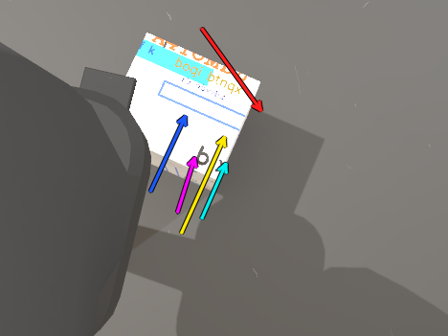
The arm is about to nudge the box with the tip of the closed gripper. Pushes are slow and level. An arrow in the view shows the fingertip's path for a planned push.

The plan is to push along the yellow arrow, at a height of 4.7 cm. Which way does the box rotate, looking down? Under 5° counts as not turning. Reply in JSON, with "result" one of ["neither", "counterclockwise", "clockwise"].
{"result": "counterclockwise"}
